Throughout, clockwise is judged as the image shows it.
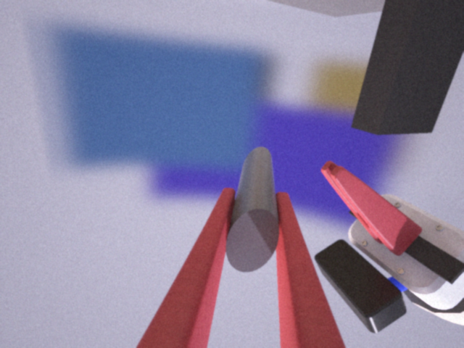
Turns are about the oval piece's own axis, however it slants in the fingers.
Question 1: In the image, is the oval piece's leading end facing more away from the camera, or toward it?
away

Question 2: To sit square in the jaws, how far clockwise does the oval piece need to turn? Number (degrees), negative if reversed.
-15
